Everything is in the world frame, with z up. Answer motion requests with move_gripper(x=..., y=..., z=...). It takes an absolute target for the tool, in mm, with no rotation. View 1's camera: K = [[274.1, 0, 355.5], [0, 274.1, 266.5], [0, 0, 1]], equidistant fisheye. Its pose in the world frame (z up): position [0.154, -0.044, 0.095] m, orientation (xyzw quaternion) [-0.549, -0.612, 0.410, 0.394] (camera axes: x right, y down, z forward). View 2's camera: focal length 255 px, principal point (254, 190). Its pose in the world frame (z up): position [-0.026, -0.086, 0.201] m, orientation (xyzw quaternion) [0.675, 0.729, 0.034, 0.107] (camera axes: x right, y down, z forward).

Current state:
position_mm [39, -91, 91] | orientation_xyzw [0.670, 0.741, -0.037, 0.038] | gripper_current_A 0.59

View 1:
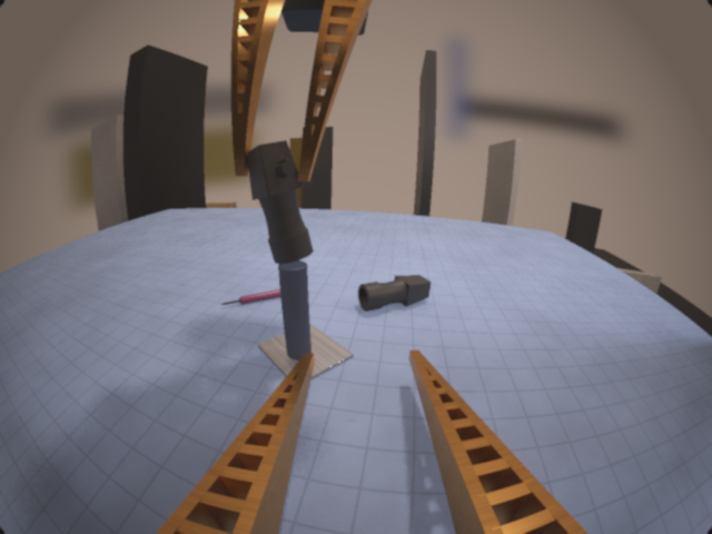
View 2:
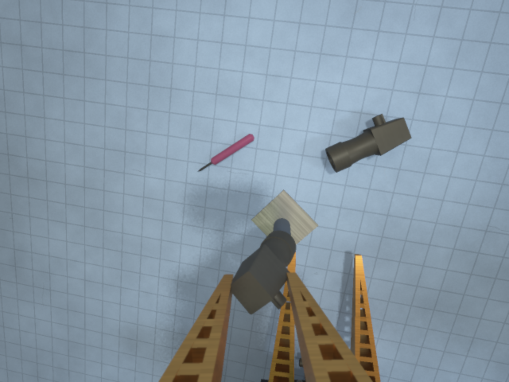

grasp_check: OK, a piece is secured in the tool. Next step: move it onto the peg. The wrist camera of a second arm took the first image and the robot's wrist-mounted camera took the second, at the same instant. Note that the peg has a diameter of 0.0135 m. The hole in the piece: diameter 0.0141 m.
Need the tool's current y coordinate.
-91 mm
